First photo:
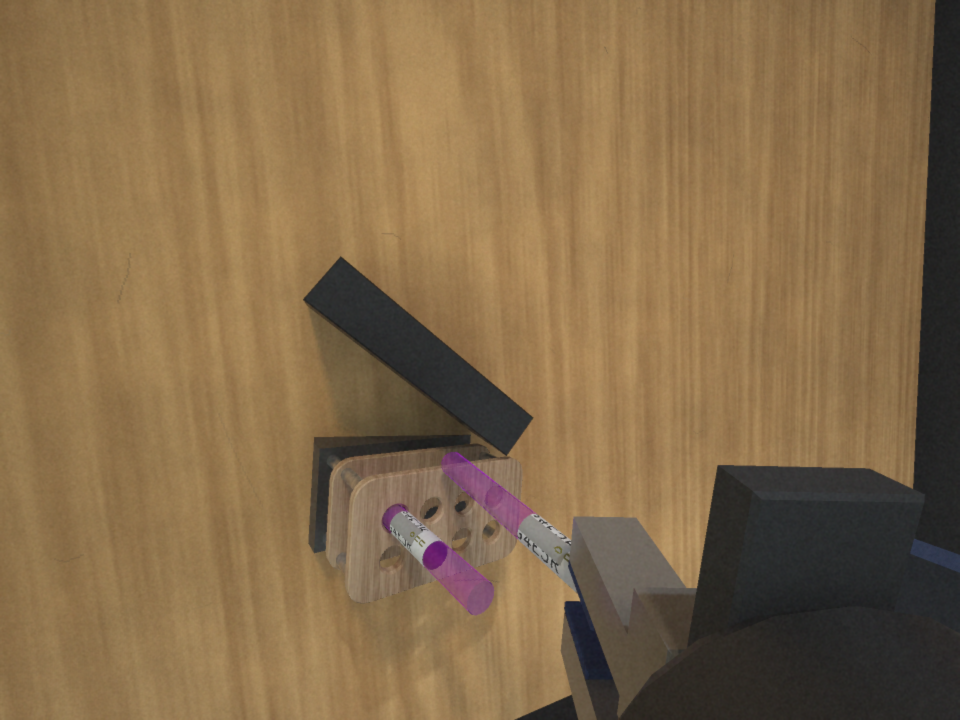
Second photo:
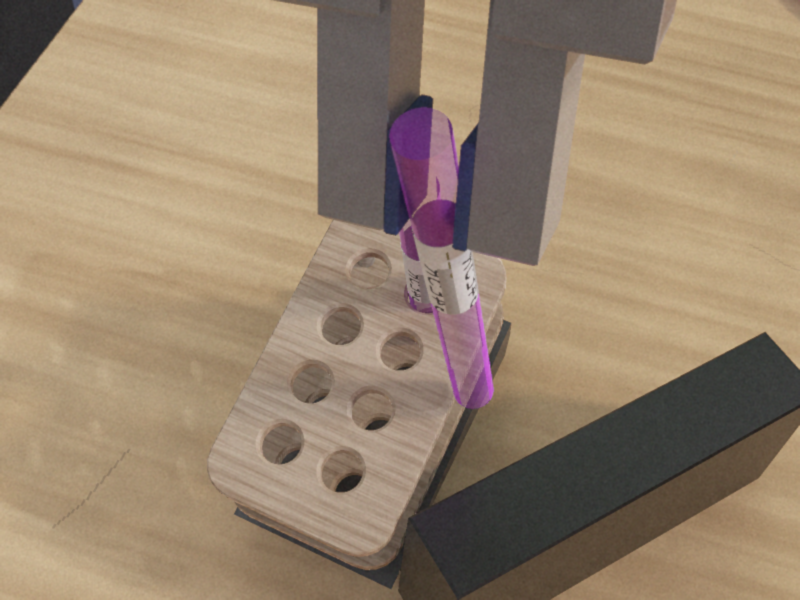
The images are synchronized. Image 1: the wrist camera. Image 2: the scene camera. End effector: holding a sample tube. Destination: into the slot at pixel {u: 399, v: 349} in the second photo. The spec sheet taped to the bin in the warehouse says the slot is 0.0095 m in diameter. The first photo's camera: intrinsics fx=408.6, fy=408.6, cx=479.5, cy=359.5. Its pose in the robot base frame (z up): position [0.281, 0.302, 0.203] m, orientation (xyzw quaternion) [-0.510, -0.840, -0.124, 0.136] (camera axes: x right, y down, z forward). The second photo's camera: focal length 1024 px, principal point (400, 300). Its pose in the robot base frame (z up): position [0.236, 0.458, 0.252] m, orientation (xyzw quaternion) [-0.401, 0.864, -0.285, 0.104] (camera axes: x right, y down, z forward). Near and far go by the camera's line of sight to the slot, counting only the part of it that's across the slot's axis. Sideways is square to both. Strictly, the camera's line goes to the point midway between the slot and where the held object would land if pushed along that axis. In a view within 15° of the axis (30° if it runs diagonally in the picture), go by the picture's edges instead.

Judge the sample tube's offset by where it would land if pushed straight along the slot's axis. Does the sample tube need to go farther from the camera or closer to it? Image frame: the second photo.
Farther from the camera, by 13 mm.
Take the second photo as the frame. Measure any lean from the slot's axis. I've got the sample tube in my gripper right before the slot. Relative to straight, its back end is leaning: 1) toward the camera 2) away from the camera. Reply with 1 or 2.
2
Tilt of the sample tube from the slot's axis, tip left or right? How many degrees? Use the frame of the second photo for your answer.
Right, 4 degrees
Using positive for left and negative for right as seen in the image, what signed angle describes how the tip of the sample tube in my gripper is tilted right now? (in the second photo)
-4°
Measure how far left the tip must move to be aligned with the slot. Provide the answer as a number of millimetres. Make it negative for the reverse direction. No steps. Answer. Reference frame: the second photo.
16
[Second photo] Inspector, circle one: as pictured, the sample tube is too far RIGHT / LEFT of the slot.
Right
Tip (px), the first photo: (450, 462)
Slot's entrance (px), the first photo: (432, 510)
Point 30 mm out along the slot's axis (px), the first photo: (478, 545)
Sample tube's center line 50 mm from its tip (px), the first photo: (535, 533)
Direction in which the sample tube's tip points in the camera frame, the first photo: [-0.53, -0.19, 0.83]
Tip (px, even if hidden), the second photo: (473, 391)
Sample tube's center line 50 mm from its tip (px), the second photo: (452, 286)
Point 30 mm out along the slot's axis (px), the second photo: (390, 302)
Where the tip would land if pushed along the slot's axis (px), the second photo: (473, 397)
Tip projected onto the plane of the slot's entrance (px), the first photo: (444, 458)
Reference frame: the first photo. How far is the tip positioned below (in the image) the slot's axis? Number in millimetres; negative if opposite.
-18
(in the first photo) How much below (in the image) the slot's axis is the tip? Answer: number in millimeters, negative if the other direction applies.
-18
